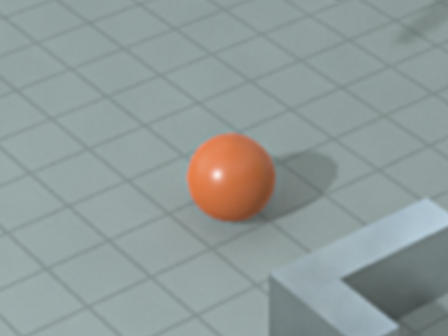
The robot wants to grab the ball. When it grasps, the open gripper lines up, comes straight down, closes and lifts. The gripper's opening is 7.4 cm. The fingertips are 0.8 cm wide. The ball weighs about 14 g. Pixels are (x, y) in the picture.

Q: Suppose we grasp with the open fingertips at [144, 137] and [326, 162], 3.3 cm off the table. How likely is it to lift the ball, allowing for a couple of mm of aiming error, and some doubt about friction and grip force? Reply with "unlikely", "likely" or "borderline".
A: unlikely
